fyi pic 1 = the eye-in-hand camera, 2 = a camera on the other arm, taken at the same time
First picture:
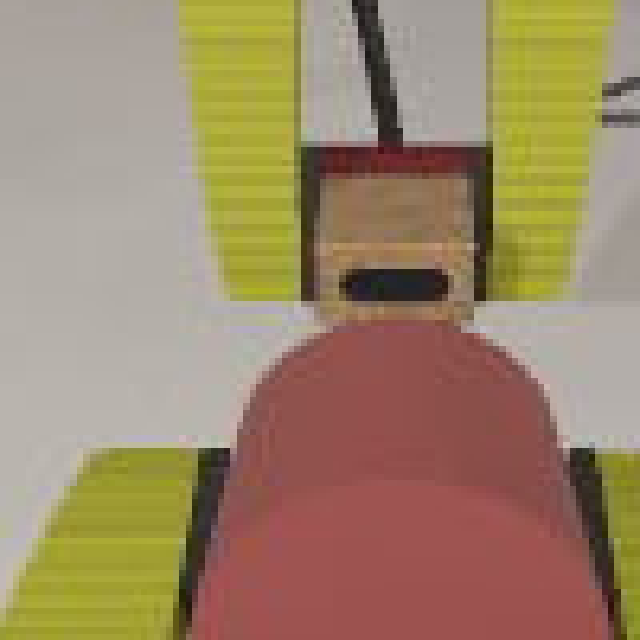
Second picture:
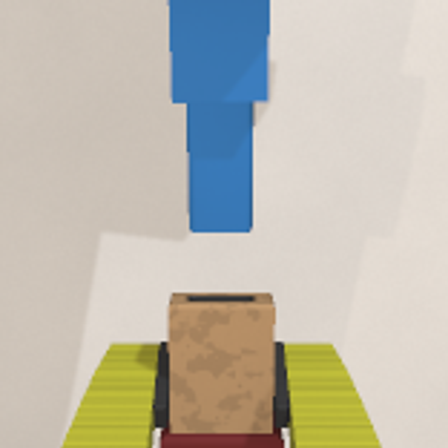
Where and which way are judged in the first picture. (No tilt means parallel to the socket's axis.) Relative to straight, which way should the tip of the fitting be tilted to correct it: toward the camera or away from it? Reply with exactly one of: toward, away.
toward

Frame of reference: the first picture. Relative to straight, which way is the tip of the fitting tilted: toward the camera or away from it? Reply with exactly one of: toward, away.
away

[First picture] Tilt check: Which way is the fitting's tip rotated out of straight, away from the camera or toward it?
The tip is rotated 9° away from the camera.
